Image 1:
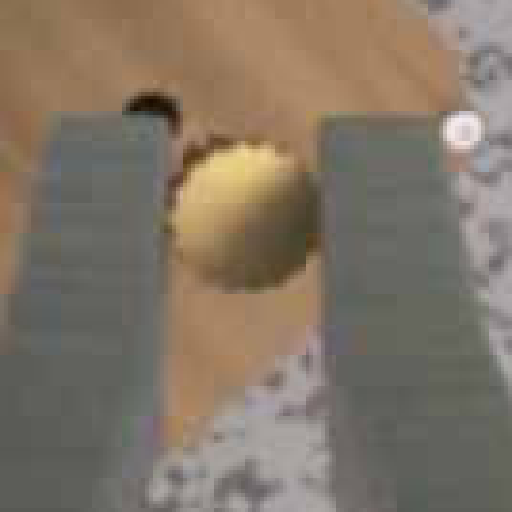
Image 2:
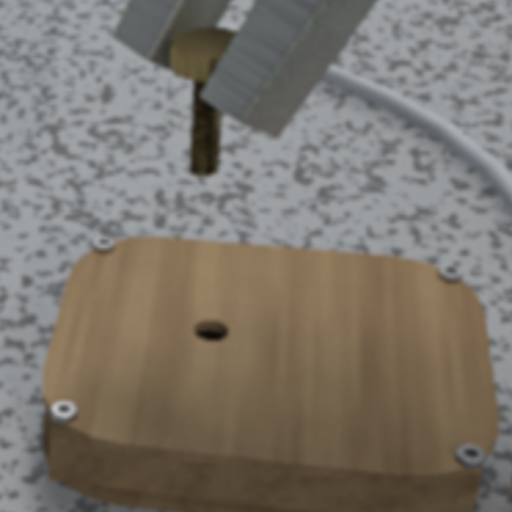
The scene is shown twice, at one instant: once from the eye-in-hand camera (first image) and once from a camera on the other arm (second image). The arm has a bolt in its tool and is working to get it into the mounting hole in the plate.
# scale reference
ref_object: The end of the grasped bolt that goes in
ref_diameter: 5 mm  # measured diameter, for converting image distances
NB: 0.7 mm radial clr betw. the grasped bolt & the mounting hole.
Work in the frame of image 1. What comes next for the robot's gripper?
Swing the bolt's tail end 3 degrees left, pivoting on its tip. Shift the bolt 0.003 m left and 0.003 m down in the image. Then guide it straight in.
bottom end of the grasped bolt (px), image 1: (208, 161)
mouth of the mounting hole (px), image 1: (151, 120)
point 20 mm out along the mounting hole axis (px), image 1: (162, 161)
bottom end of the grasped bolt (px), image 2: (203, 170)
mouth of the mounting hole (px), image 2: (211, 330)
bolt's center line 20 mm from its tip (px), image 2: (210, 52)
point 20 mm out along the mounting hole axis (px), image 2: (222, 237)
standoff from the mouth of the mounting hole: 0.032 m
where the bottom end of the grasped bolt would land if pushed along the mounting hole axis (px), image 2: (188, 327)
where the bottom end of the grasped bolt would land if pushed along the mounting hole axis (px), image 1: (183, 96)
